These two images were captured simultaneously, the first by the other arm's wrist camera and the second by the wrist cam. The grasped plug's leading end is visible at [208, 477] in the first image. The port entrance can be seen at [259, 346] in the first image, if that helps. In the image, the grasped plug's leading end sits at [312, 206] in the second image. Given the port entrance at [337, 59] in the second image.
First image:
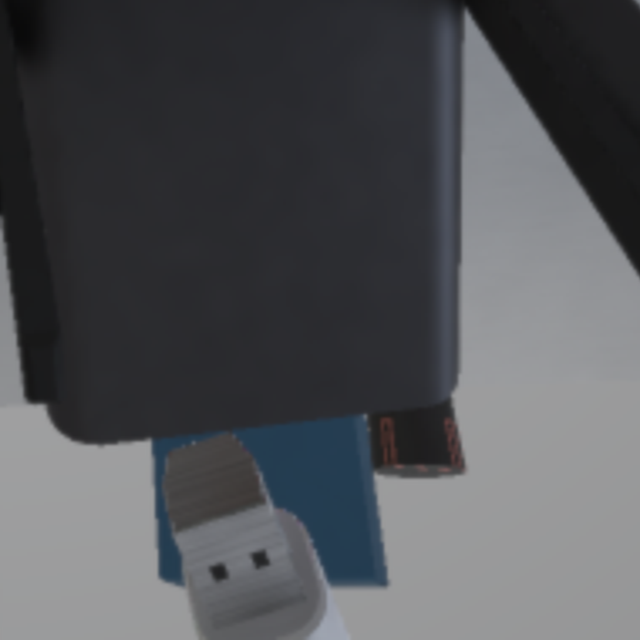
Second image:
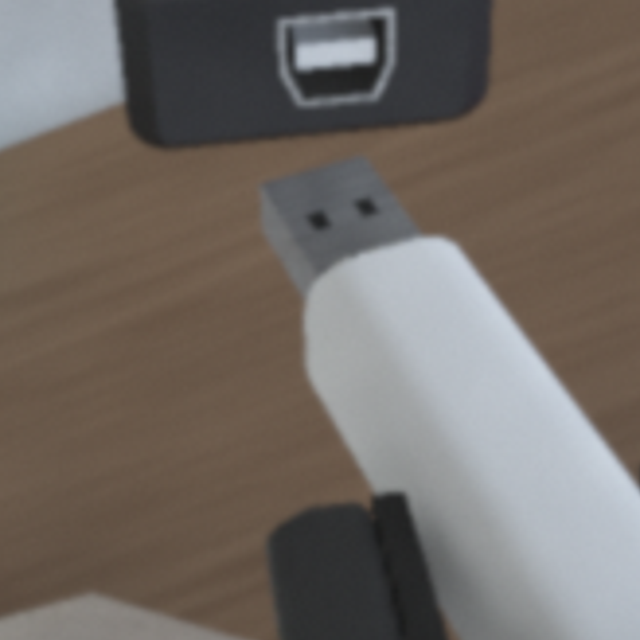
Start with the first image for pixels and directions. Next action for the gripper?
Tilt the grasped plug's back end 15° left and 4° to the near side, pivoting on its tip. Shift the grasped plug 4 mm right and 1 mm to the near side. Then guide it straight in.
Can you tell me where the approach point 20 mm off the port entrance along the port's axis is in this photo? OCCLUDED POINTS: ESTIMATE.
[266, 540]
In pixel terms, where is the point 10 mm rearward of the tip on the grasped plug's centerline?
[243, 560]
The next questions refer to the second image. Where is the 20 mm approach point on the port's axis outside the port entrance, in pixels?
[378, 217]
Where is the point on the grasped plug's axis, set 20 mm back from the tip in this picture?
[434, 391]
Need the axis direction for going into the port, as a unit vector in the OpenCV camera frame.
[-0.09, -0.57, 0.82]
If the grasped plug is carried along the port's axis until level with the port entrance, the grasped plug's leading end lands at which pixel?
[287, 87]
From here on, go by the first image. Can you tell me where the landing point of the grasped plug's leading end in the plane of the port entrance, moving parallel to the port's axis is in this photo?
[200, 329]
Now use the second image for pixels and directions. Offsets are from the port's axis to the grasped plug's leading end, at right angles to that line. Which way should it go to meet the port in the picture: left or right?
Right
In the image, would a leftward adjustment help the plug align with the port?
No
